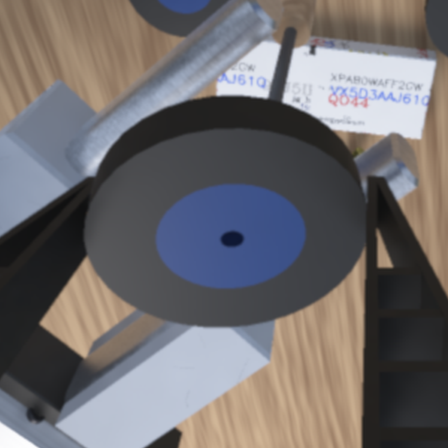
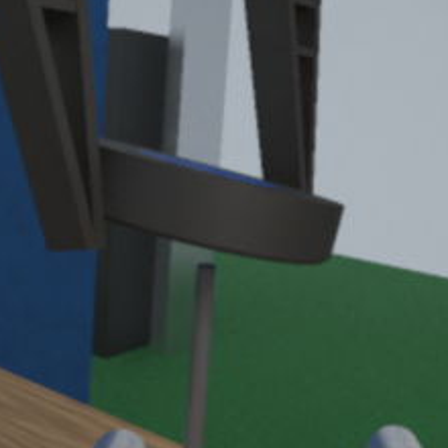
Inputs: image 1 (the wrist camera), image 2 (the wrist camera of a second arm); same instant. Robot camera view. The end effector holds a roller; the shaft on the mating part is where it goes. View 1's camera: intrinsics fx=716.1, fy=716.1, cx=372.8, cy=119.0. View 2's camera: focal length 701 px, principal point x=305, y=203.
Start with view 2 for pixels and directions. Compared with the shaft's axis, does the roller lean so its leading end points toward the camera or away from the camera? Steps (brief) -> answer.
If it were straight, the roller would be seen about 79° from end-on
It's seen about 83° from end-on
Its rear end leans 83 - 79 = 4° away from the camera, so its leading end points toward the camera
Final answer: Toward

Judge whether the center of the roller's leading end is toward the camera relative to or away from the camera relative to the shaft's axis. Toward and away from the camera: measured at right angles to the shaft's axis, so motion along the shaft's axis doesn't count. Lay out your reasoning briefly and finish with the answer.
View 2: leading end at x=195, y=226, shaft at x=206, y=264
View 1: leading end at x=231, y=199, shaft at x=257, y=175
Let g be the gap along the axis, d the offset away from view 2's camera, and s the offset to the right in view 2
s ≈ -2.2 mm
In view 2 it looks 5.7 mm out along the axis: 0.97 g + 0.23 d = 5.7
In view 1 it looks 4.8 mm out along the axis: 0.6 g - 0.68 d + 0.42 s = 4.8
Solving: g = 6.5 mm, d = -2.7 mm
Final answer: Toward

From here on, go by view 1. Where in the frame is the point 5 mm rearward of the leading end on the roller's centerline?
x=231, y=220

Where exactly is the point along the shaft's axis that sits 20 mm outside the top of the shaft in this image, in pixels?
x=239, y=255

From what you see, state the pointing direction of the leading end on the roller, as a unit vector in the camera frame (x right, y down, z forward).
[-0.17, -0.59, 0.79]

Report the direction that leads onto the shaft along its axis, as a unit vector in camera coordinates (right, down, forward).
[0.00, -0.53, 0.85]

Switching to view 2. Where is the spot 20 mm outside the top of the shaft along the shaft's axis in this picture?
x=215, y=138

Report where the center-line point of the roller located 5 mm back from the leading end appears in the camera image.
x=203, y=194

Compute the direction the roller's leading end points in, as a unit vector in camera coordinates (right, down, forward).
[-0.26, 0.96, 0.05]

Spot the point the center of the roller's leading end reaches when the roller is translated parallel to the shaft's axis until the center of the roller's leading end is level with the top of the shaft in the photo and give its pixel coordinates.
x=192, y=267

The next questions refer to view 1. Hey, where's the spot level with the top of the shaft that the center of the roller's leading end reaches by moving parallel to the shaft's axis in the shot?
x=237, y=175

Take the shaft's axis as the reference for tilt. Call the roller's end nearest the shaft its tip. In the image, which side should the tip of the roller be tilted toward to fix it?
Right

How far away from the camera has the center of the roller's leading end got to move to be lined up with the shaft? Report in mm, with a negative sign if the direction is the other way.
-1.1
